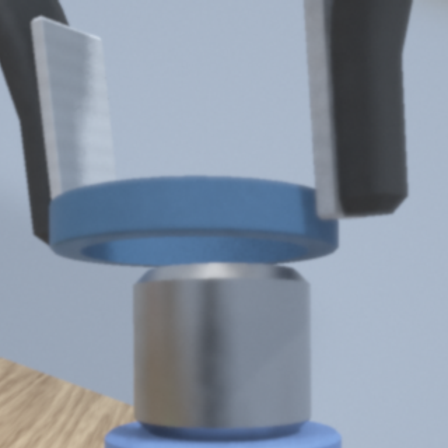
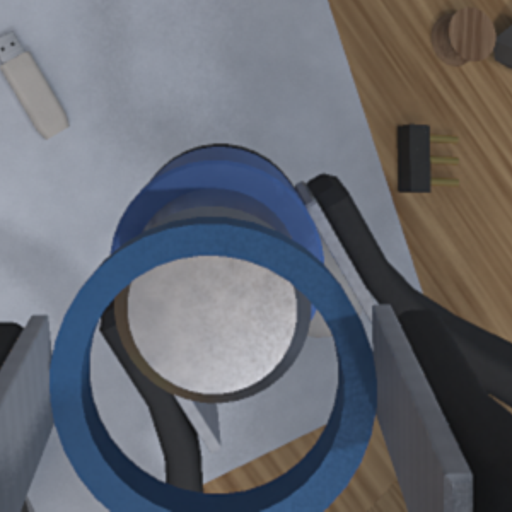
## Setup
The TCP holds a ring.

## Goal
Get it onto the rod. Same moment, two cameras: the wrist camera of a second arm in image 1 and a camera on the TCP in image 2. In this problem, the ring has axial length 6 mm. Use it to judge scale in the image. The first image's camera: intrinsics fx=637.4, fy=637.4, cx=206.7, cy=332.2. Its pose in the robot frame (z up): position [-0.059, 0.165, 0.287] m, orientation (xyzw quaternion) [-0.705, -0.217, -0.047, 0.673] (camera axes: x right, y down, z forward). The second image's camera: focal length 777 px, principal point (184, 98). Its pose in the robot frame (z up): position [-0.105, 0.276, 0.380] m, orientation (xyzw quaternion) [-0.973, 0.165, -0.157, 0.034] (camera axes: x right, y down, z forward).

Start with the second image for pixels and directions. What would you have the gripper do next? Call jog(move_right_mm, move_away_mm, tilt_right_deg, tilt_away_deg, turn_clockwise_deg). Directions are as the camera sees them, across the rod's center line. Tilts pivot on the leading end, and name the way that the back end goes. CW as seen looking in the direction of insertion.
jog(-0.8, -6.7, 0, 0, 0)
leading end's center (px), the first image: (195, 253)
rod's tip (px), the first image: (221, 271)
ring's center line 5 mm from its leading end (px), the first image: (194, 215)
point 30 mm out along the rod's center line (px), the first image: (219, 56)
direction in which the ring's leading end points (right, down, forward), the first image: [0.01, 1.00, 0.00]
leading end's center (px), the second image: (212, 369)
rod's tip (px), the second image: (211, 309)
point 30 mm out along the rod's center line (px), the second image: (200, 409)
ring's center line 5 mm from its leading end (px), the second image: (211, 385)
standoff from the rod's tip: 0.18 cm
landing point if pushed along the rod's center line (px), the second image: (213, 364)
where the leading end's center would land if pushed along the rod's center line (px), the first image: (195, 267)
